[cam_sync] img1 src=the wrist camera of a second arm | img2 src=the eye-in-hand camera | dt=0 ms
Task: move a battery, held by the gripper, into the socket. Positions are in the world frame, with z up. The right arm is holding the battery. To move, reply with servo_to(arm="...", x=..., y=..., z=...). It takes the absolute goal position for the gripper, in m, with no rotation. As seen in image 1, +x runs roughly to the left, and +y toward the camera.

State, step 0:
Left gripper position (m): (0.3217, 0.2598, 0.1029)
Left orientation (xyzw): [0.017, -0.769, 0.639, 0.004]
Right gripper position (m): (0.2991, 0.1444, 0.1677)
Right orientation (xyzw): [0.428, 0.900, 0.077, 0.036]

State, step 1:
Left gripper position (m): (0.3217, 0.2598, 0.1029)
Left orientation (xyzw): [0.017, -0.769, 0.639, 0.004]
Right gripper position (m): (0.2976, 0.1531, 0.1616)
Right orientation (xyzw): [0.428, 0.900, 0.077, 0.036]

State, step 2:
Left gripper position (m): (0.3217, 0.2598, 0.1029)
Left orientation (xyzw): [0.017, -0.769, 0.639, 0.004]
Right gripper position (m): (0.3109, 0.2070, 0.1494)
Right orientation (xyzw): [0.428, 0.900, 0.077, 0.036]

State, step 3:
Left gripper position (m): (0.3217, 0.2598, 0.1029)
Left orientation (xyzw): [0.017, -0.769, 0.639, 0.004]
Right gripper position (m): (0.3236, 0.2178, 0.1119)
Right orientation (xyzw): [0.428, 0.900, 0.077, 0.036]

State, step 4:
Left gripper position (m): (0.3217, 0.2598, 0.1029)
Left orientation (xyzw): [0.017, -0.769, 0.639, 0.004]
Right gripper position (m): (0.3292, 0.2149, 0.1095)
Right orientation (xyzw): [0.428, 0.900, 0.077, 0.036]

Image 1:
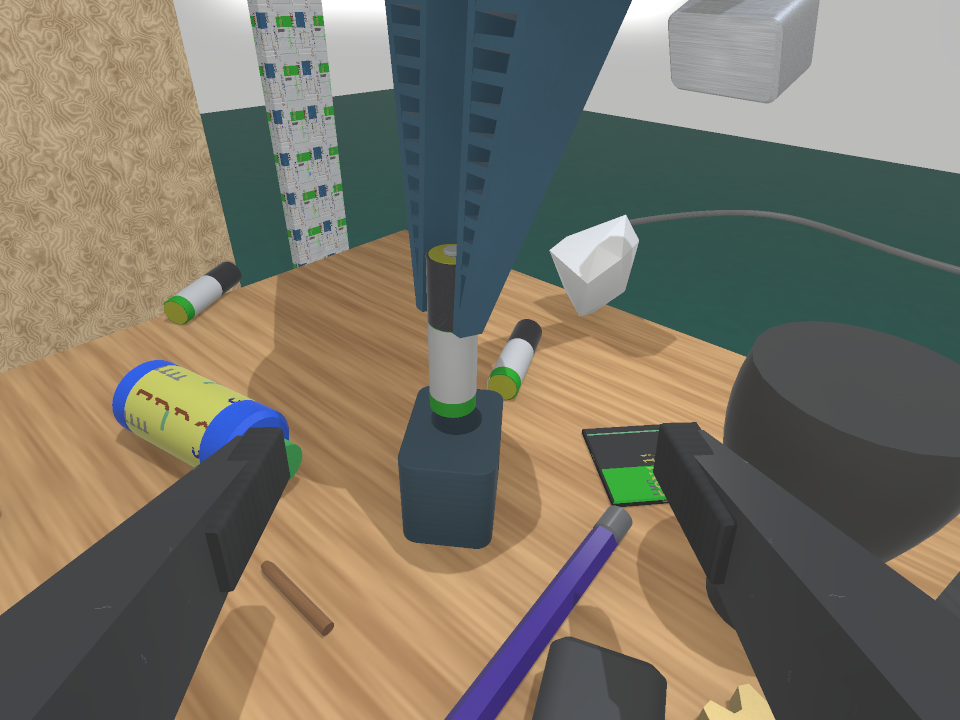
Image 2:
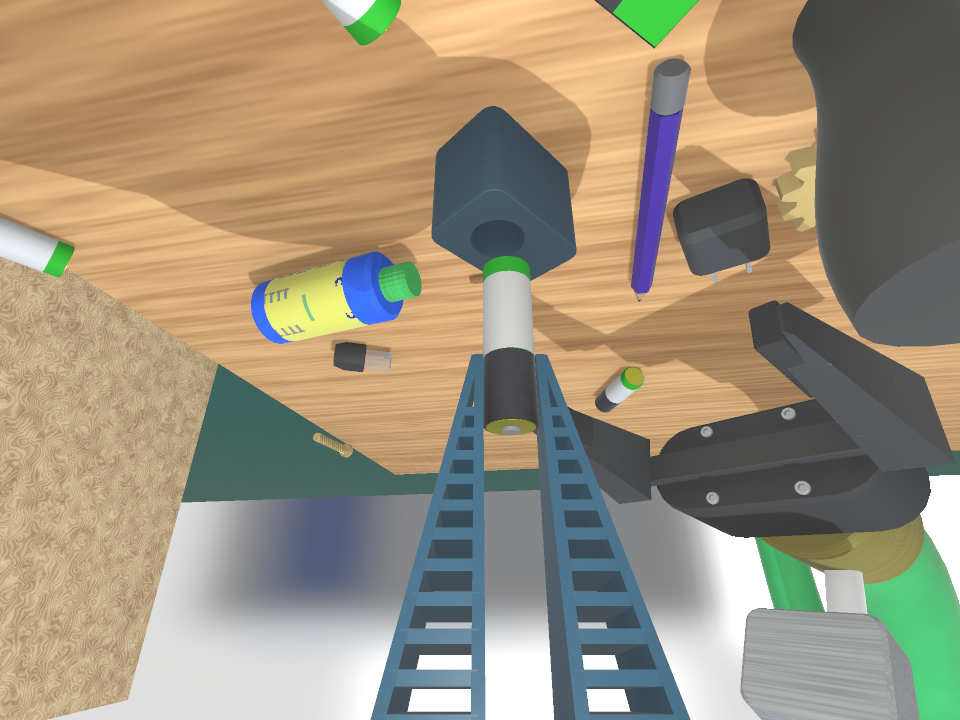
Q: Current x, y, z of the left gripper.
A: (0.3217, 0.2598, 0.1029)
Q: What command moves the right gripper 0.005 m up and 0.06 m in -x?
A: servo_to(arm="right", x=0.2692, y=0.2149, z=0.1145)
